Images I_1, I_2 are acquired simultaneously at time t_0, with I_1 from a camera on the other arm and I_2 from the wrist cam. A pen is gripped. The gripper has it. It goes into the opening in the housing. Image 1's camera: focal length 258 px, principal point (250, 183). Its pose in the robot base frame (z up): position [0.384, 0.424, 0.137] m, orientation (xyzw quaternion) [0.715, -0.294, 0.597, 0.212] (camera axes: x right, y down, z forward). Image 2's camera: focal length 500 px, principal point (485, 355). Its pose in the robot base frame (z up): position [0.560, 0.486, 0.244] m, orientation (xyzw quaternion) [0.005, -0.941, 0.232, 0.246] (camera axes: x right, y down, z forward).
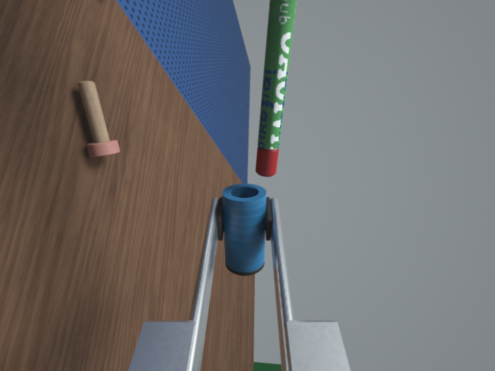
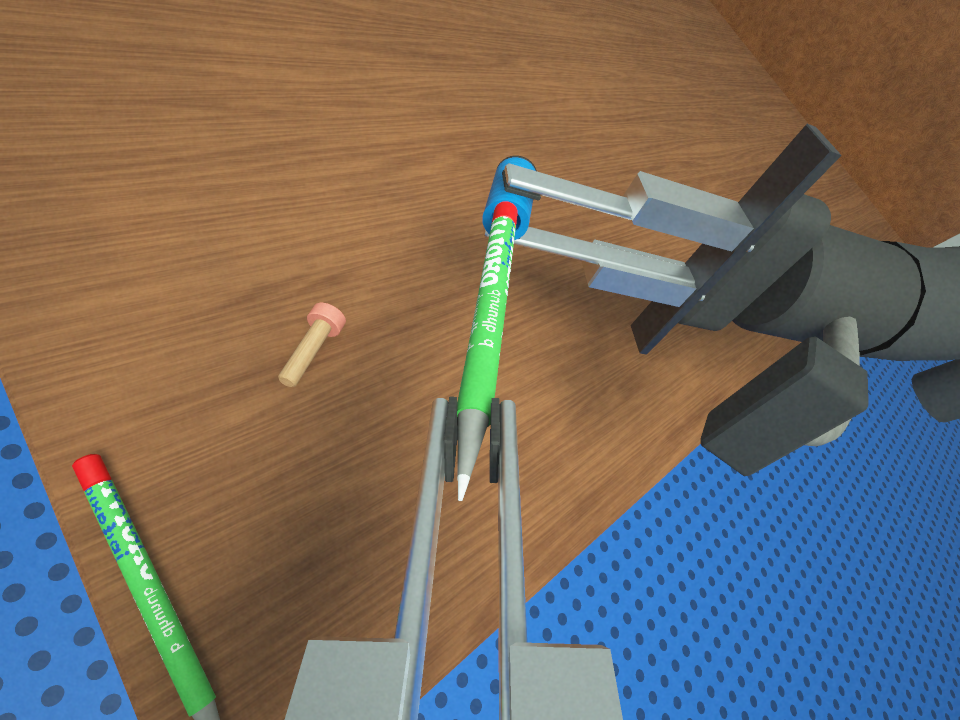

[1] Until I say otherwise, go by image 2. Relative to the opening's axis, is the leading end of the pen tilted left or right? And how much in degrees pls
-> Left, 2 deg

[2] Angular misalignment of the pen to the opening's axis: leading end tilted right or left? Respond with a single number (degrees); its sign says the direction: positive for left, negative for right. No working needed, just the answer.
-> 2

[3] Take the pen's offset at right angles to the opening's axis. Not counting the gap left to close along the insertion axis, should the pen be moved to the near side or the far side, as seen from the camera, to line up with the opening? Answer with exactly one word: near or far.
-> far

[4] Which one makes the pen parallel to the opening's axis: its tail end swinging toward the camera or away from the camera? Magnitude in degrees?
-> Away, 4 deg

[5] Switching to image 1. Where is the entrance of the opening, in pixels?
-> (244, 191)

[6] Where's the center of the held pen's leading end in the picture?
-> (265, 173)

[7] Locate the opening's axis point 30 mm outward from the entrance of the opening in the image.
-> (243, 122)

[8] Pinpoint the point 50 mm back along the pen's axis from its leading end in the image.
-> (278, 45)

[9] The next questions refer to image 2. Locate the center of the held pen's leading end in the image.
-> (506, 211)

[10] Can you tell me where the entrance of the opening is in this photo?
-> (505, 221)

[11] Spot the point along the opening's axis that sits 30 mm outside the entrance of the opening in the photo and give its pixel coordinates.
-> (494, 266)

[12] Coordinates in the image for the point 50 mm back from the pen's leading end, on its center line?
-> (493, 289)

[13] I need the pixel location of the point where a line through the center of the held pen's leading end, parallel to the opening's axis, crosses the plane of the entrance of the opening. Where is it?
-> (508, 200)

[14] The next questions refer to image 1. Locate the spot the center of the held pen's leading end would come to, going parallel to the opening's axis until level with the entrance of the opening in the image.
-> (265, 189)

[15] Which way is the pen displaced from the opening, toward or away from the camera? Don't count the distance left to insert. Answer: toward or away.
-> away

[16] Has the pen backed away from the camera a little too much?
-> Yes
